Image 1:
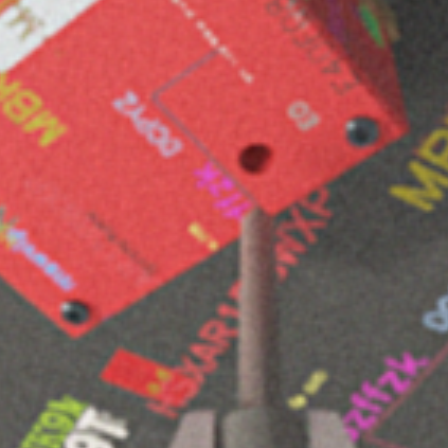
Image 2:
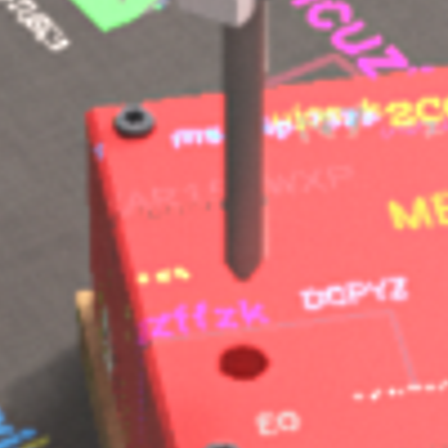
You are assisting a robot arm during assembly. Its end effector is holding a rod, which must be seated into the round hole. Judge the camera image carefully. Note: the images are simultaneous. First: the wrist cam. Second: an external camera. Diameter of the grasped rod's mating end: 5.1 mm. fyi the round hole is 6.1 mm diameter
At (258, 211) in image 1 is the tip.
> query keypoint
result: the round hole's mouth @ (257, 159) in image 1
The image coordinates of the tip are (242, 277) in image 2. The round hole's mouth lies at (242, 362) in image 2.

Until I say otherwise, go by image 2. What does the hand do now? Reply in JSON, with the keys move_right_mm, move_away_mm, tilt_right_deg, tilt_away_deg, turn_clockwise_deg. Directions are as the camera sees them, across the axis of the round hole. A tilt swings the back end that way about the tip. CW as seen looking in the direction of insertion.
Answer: {"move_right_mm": 0.0, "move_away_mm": 0.0, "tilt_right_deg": 0, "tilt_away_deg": 0, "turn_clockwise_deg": 0}
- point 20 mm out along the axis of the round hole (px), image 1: (258, 239)
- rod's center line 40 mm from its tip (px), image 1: (261, 414)
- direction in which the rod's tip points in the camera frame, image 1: [0.00, -0.61, 0.79]
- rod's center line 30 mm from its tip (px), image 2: (244, 71)
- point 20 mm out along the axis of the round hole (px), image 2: (243, 234)
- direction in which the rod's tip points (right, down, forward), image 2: [0.00, 0.76, 0.65]
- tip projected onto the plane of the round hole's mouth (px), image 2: (242, 362)
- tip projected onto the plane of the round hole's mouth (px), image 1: (257, 159)
